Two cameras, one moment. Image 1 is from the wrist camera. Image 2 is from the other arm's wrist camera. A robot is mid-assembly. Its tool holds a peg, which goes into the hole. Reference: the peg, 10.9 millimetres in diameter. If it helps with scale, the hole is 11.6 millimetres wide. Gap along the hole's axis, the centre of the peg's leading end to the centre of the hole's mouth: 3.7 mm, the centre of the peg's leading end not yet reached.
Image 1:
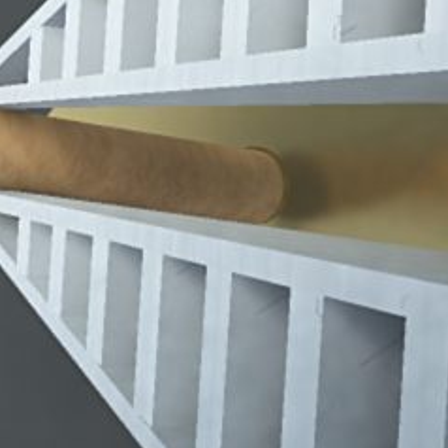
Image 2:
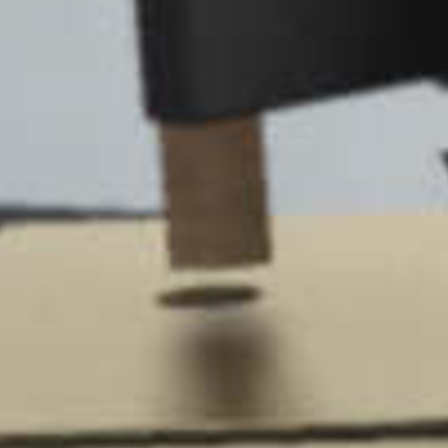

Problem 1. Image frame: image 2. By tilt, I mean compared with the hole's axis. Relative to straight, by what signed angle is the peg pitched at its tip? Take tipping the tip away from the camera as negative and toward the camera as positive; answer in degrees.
+8°
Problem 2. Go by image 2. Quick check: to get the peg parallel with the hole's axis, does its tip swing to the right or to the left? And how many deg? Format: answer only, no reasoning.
0 degrees
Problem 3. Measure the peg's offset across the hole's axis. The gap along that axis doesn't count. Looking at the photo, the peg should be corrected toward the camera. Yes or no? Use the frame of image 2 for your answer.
No
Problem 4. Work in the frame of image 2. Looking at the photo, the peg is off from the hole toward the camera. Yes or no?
Yes
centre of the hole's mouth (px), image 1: x=252, y=185
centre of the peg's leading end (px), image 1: x=250, y=188
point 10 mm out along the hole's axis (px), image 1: x=199, y=182
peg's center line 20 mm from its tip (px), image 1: x=126, y=169
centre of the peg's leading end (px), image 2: x=221, y=265
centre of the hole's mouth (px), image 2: x=208, y=296
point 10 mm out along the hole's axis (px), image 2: x=201, y=202
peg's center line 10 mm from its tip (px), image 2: x=213, y=169
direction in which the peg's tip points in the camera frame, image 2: [0.06, 0.99, 0.13]
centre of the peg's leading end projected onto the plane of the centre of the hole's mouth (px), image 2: x=223, y=300
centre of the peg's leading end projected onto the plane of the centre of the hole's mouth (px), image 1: x=270, y=189
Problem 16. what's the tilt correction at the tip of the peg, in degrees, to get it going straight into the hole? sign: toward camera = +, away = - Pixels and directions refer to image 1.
-6°
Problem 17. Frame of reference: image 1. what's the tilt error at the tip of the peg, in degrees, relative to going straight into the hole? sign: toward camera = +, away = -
+6°
